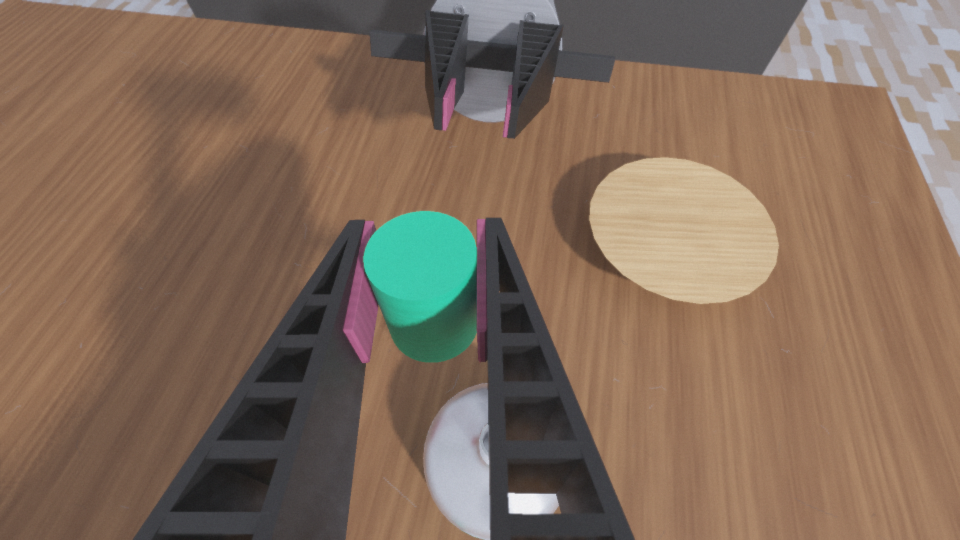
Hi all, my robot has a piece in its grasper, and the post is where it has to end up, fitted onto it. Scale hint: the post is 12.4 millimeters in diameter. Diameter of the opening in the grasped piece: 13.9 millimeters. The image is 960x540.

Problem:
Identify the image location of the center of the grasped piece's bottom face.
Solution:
[434, 321]
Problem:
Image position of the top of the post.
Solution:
[498, 439]
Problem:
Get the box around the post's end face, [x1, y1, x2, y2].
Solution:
[479, 419, 517, 460]
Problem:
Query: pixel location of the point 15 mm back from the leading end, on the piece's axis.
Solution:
[426, 281]
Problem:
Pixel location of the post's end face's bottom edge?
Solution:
[499, 460]
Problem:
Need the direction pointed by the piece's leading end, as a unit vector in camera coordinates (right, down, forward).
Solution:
[0.03, 0.59, 0.81]
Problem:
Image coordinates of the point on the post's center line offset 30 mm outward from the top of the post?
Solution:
[501, 418]
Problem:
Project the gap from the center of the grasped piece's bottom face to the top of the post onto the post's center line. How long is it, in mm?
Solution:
Hard to tell when looking along the axis: roughly 57 to 73 mm. A look from the side would settle it.
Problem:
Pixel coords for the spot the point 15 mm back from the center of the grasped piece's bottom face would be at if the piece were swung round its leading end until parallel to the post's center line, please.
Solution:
[426, 287]
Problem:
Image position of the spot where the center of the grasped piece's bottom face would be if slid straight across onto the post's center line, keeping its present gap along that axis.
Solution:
[508, 380]
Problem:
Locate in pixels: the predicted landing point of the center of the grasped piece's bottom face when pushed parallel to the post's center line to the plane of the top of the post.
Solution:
[453, 400]
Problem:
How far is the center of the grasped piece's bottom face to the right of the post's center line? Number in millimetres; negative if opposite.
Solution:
-15
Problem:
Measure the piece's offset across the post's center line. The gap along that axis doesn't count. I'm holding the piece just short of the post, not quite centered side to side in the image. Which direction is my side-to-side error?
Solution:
Leftward.
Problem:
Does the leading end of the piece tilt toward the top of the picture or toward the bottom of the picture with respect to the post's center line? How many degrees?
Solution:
Down, 5°
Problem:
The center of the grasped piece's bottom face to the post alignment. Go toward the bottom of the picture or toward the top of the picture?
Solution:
Down
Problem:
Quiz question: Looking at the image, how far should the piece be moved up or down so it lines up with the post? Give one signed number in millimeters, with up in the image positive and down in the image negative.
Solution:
-13 mm
